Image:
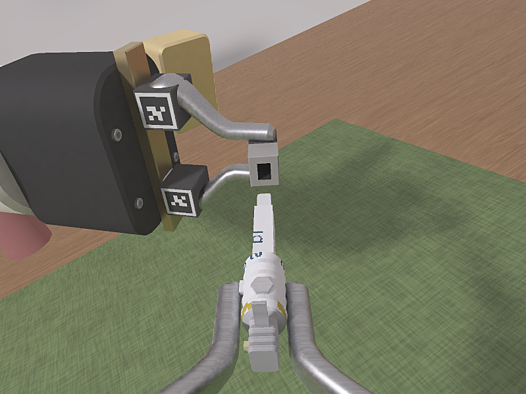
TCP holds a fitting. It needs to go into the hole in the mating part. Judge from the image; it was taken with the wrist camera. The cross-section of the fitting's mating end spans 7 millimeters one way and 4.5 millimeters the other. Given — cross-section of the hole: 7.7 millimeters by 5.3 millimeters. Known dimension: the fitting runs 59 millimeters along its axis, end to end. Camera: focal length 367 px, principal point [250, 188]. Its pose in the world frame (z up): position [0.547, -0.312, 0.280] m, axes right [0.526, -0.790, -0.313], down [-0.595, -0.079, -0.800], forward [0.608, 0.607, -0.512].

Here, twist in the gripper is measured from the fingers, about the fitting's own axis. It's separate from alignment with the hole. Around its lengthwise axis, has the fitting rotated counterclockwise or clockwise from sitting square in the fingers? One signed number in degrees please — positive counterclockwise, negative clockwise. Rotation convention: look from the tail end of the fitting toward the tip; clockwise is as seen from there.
5
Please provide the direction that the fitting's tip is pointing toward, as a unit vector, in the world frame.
[0.86, 0.51, 0.03]
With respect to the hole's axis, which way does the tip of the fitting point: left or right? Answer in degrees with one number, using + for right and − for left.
1
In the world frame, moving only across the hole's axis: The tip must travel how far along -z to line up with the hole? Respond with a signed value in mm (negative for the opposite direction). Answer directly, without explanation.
1.3
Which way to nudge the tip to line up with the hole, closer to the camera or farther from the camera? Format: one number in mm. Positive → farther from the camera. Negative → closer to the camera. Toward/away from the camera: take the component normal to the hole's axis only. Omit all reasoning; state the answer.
1.4
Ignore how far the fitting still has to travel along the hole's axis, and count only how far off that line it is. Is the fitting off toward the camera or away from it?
toward
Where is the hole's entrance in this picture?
[264, 171]
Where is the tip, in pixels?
[264, 199]
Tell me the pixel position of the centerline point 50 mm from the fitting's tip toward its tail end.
[264, 325]
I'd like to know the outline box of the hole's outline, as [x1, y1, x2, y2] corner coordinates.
[256, 163, 271, 180]
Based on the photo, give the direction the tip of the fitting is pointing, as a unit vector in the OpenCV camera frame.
[0.04, -0.58, 0.82]
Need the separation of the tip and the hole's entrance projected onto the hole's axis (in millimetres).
20.2 mm
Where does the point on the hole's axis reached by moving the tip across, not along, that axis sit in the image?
[265, 202]
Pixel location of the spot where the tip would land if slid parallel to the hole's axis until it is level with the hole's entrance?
[264, 168]
